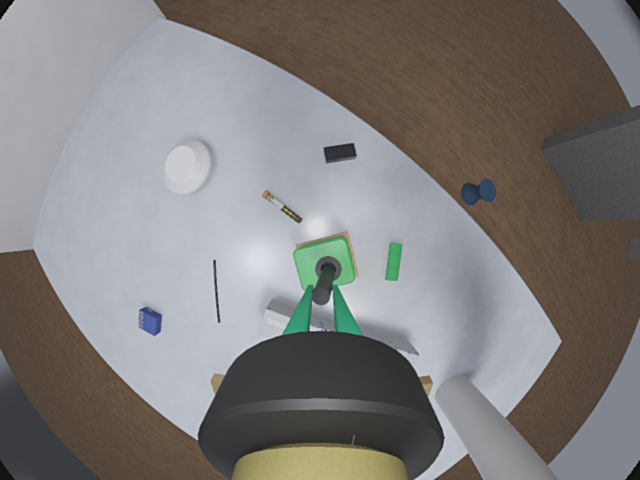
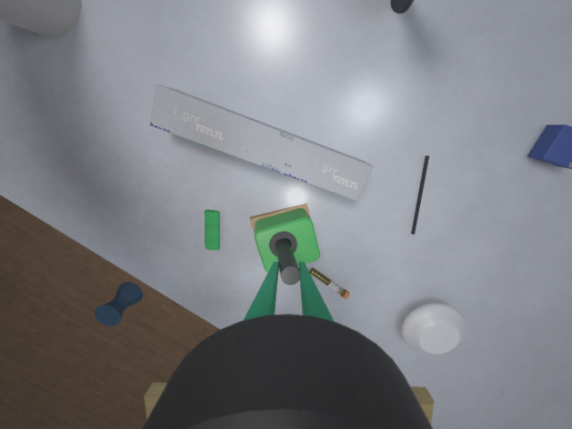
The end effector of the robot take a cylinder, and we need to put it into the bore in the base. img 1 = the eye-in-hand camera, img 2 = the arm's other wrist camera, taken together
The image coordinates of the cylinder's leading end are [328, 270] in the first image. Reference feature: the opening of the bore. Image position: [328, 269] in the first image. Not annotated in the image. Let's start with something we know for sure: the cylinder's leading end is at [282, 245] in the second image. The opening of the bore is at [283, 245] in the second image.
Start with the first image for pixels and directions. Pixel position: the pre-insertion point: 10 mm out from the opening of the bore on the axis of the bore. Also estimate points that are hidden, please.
[327, 271]
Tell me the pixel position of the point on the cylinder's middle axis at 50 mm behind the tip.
[323, 289]
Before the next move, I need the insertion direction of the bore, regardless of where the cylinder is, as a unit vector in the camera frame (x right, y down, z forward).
[0.13, -0.09, 0.99]
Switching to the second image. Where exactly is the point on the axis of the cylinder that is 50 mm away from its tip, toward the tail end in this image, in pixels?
[288, 267]
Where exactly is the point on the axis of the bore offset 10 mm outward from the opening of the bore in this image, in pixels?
[284, 249]
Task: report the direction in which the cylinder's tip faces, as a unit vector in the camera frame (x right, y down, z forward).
[-0.10, -0.21, 0.97]
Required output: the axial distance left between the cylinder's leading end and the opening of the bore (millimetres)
3.0 mm
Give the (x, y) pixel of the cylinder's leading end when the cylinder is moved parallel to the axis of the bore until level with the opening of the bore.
[282, 244]
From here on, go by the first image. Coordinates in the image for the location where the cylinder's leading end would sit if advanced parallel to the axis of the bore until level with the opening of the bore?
[329, 270]
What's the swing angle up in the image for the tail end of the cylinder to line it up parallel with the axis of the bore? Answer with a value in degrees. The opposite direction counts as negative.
6
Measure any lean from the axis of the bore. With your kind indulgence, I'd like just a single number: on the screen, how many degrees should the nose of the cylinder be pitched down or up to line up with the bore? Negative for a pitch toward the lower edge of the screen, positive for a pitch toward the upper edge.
-6°
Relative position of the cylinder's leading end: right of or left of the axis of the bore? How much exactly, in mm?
Right, 0.8 mm
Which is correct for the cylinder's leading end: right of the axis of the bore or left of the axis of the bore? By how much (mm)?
Right, 0.8 mm
